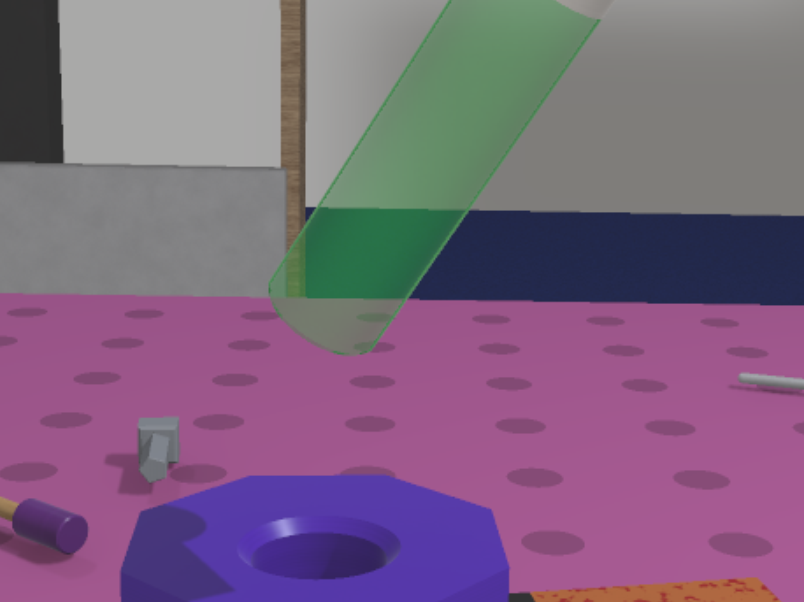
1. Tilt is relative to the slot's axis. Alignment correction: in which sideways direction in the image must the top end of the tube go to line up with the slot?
Left
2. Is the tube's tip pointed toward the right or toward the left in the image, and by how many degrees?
Toward the left, 29°
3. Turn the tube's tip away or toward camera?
toward
